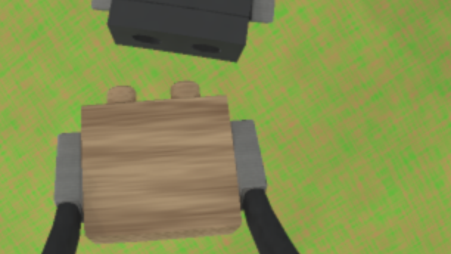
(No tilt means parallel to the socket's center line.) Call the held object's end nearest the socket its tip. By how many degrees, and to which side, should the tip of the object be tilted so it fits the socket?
12.6° to the right
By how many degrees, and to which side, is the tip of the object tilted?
12.6° to the left
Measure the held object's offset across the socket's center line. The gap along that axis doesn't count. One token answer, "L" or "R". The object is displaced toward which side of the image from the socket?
L
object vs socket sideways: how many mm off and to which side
5 mm, left
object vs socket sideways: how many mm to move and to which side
5 mm, right
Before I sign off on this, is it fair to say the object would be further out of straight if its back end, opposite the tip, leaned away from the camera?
No
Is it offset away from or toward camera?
Toward
